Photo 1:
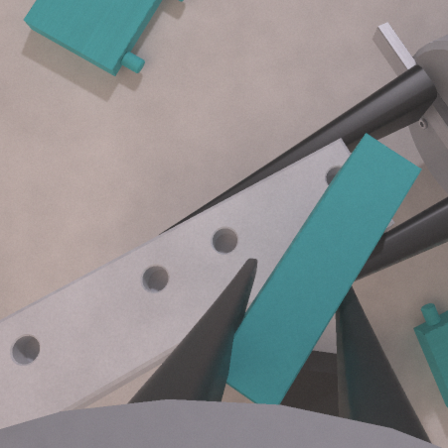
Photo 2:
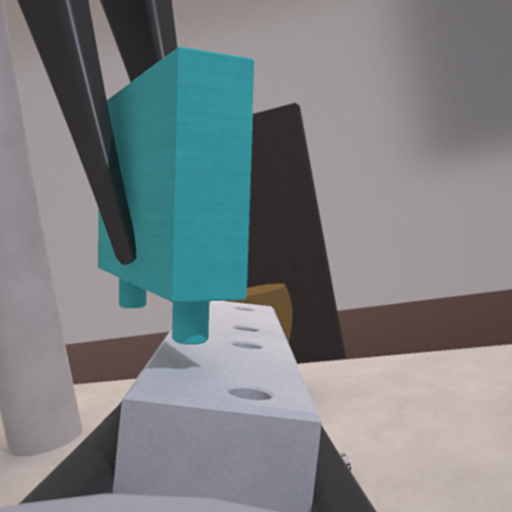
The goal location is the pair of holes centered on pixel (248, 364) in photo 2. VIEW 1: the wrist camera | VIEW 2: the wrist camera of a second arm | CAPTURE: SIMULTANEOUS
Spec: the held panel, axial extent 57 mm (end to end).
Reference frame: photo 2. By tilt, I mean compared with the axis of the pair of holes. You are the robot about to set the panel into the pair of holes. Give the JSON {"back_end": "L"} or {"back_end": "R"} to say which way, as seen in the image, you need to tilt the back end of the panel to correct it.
{"back_end": "R"}
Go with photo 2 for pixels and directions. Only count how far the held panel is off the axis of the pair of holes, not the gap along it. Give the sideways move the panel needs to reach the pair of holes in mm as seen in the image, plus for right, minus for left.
+22.6 mm
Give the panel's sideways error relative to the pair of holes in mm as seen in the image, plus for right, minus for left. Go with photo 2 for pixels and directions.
-22.6 mm
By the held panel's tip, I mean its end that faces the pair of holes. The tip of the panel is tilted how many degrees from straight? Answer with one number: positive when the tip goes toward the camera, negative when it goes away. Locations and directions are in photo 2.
-2°
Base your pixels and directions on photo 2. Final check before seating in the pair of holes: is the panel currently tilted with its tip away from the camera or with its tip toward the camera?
It is tilted with its tip 2° away from the camera.
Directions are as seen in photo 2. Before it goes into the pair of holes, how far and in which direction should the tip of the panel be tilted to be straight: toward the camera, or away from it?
2° toward the camera
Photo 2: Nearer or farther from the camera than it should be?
farther
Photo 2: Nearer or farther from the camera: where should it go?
nearer
